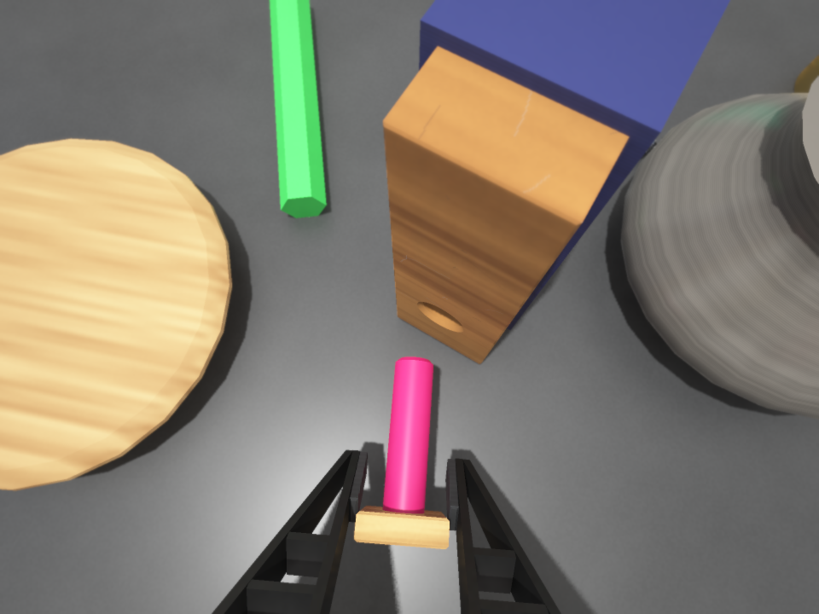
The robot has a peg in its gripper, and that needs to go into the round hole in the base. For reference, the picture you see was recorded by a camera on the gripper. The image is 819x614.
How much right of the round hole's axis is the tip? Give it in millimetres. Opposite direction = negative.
0.1

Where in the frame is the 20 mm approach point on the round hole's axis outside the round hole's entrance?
(393, 394)

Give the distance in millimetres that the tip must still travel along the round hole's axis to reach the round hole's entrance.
11.3 mm

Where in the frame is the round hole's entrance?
(440, 317)

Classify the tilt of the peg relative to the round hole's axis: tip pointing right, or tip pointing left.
left

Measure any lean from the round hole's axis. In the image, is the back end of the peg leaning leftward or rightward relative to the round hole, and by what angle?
Rightward, 26°

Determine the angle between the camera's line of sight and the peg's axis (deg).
78 degrees

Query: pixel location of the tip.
(414, 360)

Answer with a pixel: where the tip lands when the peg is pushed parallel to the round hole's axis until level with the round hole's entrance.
(440, 317)
